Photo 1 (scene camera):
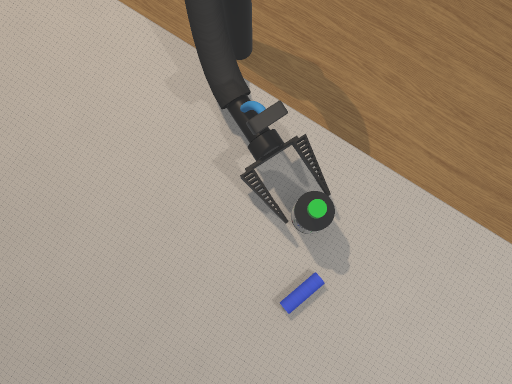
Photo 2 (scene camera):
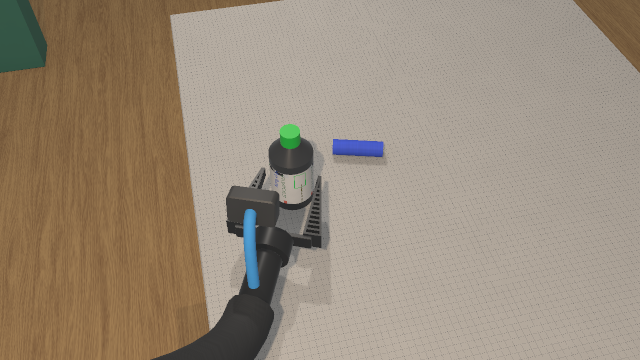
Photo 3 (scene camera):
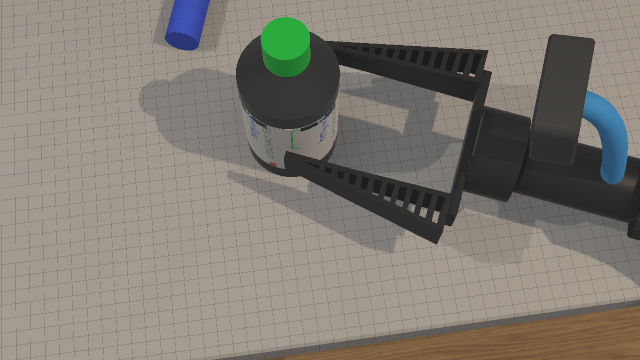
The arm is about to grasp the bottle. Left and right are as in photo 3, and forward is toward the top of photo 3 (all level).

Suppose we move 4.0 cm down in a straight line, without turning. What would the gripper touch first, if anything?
The table
